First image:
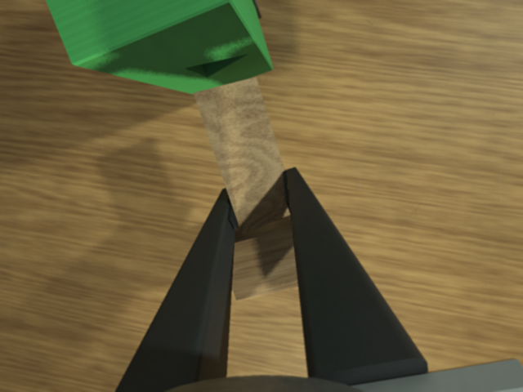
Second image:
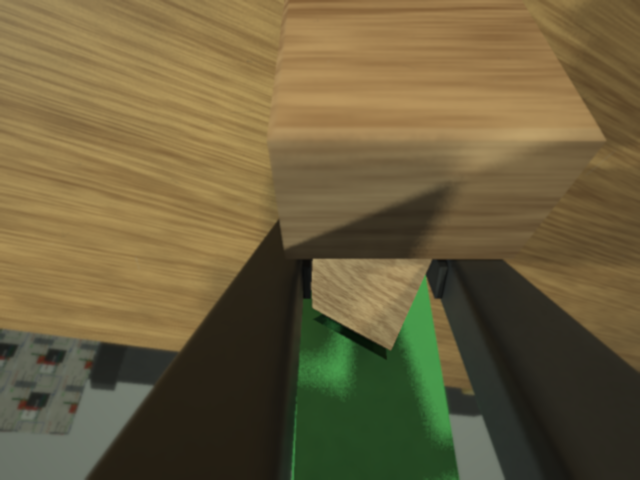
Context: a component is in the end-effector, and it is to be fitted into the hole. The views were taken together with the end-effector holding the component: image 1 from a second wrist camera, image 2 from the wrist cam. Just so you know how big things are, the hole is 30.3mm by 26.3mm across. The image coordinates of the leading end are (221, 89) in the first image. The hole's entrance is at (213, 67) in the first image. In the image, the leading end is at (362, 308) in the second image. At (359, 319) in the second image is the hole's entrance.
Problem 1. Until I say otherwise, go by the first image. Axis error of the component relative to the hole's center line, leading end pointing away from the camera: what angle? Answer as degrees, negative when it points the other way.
0
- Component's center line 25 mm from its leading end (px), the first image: (238, 141)
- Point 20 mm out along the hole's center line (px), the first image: (228, 110)
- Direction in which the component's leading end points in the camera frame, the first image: [-0.30, -0.94, -0.17]
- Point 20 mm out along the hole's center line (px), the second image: (364, 295)
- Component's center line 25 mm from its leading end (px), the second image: (369, 273)
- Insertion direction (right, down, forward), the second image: [0.00, 0.56, 0.83]
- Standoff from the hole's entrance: 10 mm
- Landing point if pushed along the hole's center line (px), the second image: (359, 319)
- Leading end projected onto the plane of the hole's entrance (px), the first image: (213, 67)
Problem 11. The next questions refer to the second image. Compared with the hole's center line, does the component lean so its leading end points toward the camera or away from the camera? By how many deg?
0°
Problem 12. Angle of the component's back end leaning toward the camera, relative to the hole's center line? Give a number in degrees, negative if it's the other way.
0
